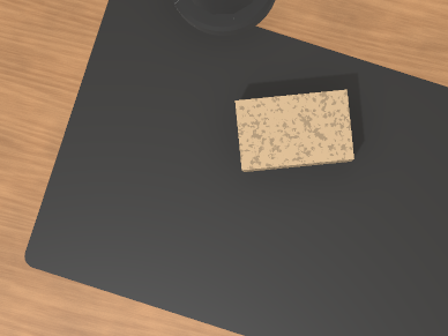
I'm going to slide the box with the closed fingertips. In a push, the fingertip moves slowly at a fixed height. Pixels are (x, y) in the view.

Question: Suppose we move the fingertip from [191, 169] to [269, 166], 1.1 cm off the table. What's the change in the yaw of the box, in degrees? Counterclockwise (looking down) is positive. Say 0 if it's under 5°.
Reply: 17
